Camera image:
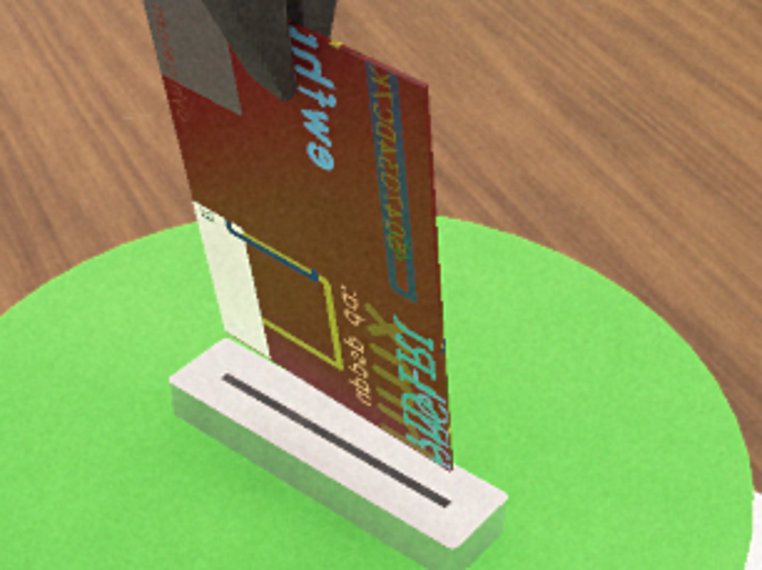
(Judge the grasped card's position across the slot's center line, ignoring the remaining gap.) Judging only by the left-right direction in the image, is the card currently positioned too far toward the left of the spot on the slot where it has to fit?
No

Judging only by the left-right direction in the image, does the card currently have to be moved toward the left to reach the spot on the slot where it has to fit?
Yes

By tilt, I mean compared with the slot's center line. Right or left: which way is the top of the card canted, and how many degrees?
Left, 5.4 degrees

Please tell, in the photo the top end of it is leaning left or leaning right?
left

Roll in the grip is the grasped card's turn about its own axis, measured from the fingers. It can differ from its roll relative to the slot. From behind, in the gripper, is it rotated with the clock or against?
against

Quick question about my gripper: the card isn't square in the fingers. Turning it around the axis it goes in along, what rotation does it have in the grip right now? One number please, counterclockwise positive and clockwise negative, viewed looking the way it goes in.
10.3°

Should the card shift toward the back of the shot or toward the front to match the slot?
Toward the back

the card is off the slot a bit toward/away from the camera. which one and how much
toward, 2 mm

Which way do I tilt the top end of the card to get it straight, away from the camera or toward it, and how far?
Away from the camera, 10.0 degrees

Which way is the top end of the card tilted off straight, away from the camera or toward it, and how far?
Toward the camera, 10.0 degrees
